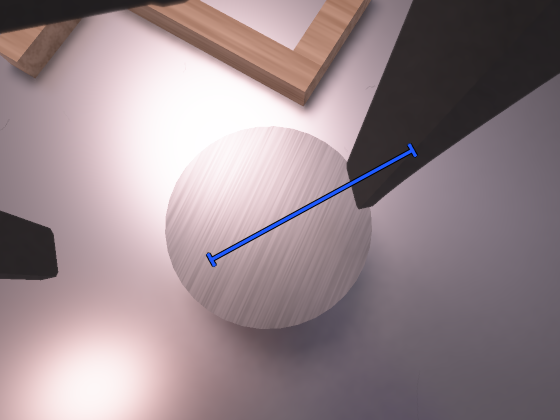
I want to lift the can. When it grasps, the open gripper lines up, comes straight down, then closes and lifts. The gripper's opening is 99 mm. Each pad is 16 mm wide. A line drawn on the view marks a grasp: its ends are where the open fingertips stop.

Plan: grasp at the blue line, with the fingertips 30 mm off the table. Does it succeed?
No.
